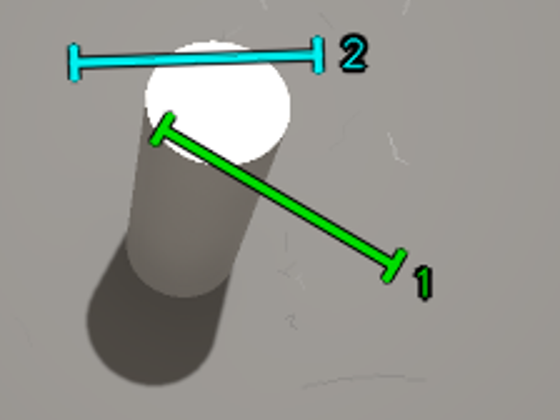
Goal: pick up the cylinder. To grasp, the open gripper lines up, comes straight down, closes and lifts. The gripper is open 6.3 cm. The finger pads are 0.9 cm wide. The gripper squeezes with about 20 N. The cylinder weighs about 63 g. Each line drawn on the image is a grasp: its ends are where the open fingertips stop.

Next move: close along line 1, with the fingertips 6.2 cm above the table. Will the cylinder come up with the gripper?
No.
